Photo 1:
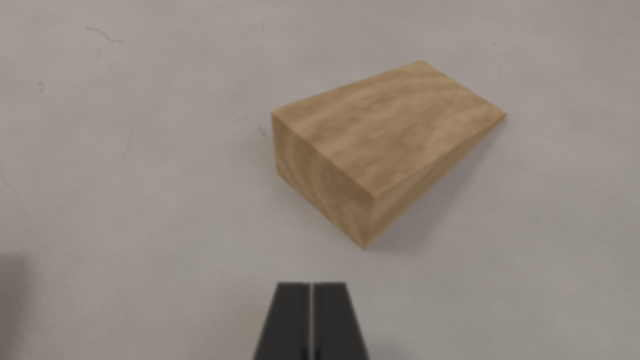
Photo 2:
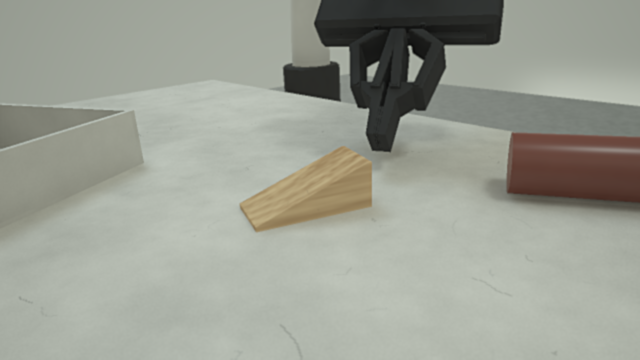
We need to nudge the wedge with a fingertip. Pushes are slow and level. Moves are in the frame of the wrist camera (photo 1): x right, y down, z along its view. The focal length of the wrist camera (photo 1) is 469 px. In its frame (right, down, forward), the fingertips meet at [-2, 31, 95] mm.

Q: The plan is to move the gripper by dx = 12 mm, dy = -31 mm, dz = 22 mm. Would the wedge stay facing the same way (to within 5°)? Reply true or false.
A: true

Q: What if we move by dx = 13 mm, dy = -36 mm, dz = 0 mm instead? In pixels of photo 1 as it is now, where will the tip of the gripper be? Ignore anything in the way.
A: [374, 156]

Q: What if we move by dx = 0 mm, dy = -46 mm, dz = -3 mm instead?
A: [311, 107]

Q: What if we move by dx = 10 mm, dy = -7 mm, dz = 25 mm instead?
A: [352, 277]

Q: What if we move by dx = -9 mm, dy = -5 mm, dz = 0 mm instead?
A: [265, 309]
